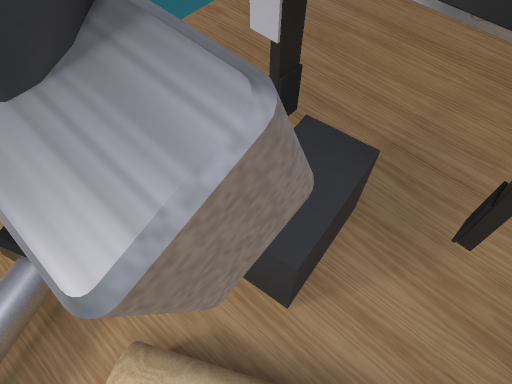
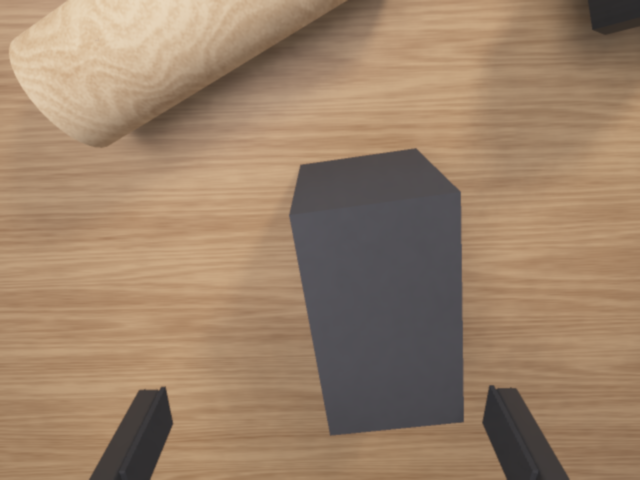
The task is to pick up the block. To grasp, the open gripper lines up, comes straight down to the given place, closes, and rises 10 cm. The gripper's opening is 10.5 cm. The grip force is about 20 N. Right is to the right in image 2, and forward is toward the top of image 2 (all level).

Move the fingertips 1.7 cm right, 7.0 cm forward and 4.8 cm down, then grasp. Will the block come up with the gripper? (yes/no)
yes

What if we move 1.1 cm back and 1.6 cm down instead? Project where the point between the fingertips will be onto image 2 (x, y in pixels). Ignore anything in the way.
[326, 394]

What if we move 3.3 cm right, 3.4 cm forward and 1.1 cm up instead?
[446, 342]

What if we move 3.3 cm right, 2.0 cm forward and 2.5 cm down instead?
[416, 312]
